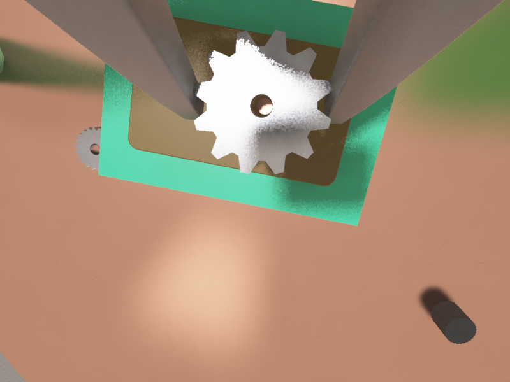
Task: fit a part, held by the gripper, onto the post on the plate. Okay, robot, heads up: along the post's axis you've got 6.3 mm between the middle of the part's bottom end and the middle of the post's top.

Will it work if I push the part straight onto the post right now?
Yes. It's lined up and straight, so push it straight on.
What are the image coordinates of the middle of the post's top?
(264, 106)
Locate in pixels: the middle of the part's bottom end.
(262, 106)
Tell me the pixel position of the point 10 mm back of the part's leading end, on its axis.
(261, 106)
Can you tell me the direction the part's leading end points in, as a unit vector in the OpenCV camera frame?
[0.07, -0.24, 0.97]
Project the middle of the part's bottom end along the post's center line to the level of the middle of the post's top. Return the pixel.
(263, 107)
